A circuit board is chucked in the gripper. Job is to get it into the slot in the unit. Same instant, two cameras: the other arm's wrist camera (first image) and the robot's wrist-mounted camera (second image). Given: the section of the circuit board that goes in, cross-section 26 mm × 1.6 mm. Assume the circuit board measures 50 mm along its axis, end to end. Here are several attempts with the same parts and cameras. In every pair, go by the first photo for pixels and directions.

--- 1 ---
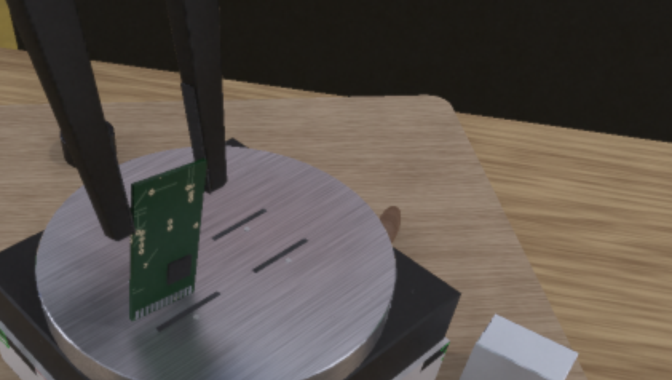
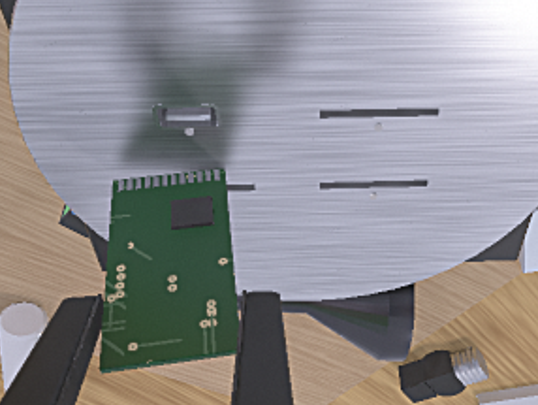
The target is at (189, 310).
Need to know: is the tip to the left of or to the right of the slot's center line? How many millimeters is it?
9 mm left
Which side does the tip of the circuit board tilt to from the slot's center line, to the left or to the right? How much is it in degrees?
6 deg left
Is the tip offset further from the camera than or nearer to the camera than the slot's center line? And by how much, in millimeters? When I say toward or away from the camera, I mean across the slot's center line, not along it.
1 mm further

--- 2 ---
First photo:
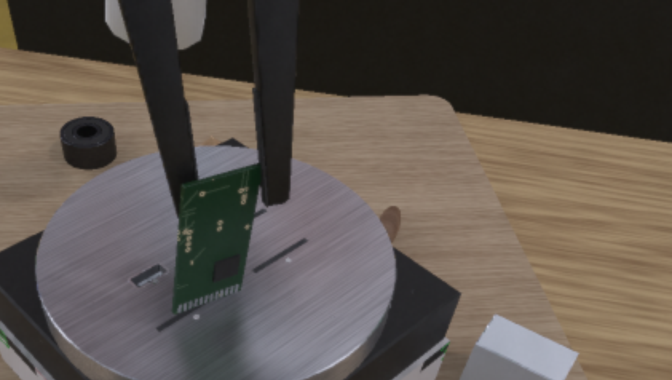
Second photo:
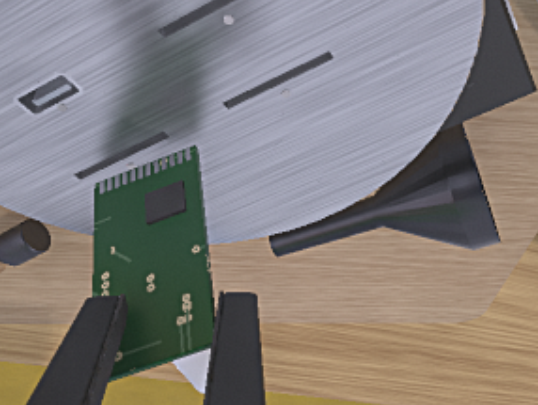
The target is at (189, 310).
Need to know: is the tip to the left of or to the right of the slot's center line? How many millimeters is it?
6 mm right
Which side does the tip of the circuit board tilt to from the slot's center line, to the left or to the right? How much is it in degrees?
6 deg left
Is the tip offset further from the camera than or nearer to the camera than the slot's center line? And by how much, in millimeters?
1 mm further

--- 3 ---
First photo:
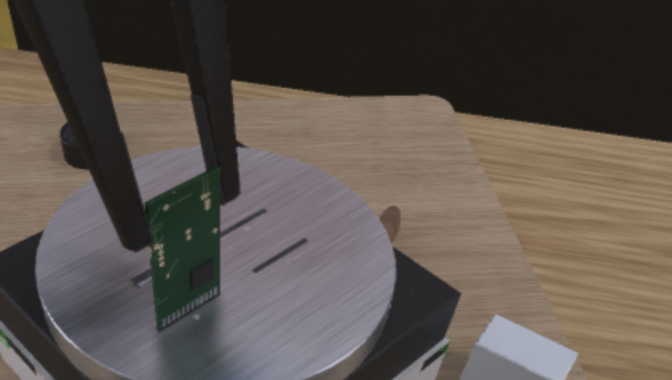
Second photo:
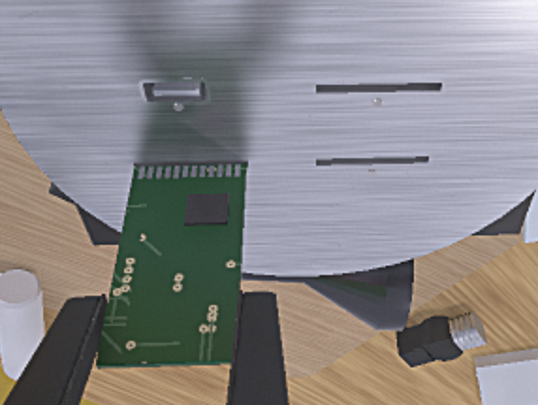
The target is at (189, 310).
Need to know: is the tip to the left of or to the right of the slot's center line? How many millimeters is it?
0 mm
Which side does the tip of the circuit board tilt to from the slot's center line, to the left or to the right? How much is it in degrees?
0 deg
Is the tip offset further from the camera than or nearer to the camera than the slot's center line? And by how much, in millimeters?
0 mm

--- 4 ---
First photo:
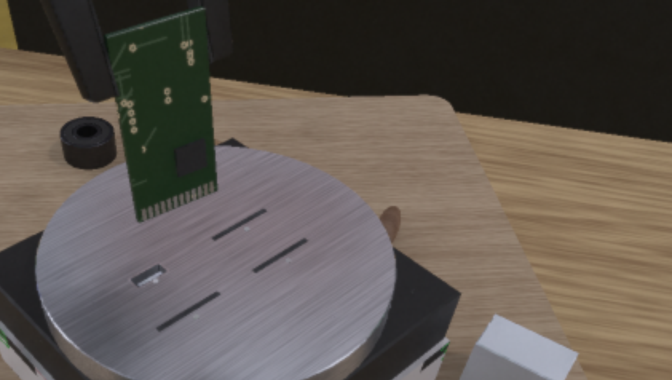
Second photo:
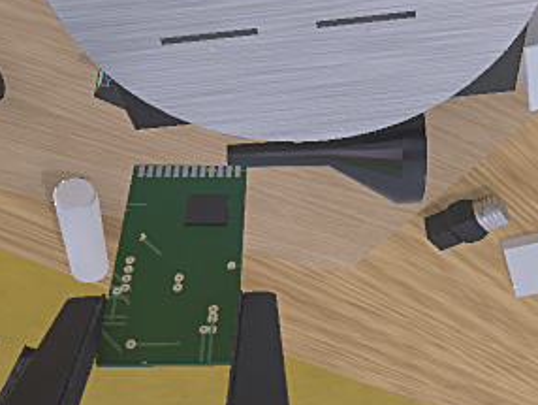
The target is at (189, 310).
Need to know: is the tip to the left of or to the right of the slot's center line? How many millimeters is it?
2 mm left
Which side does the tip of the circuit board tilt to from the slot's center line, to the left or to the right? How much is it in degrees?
3 deg right
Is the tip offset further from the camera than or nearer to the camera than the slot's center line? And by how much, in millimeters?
1 mm nearer
